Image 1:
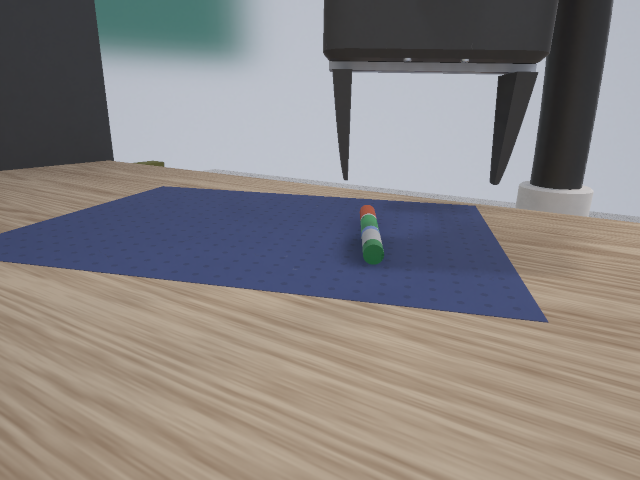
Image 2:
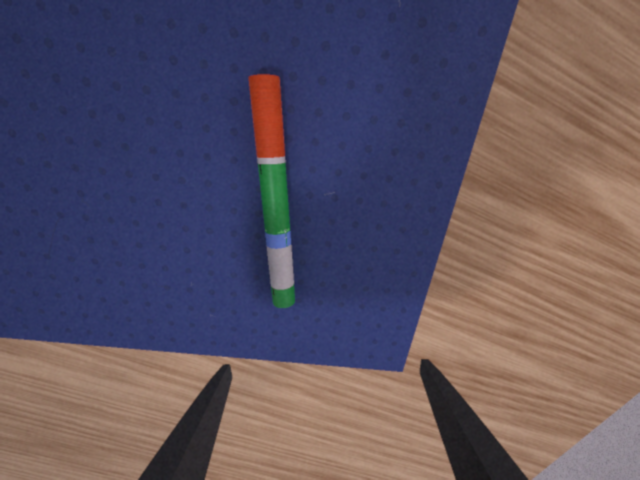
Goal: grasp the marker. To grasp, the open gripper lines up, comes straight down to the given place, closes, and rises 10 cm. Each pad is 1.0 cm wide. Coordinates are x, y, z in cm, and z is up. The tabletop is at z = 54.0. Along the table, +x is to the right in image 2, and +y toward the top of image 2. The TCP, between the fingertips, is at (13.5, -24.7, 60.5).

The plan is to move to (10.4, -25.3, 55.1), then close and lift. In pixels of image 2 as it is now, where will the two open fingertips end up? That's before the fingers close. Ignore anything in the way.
(211, 315) and (349, 311)

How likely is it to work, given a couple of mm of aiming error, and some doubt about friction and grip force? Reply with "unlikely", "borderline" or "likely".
unlikely

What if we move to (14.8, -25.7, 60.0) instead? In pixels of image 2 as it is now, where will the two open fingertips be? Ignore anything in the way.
(259, 376) and (438, 372)

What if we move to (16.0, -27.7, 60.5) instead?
(281, 409) and (456, 405)

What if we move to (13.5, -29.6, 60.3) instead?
(241, 428) and (407, 424)

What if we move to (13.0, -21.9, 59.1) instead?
(222, 310) and (408, 304)

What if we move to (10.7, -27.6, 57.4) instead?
(208, 365) and (356, 361)

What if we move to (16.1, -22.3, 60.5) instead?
(277, 335) and (479, 329)
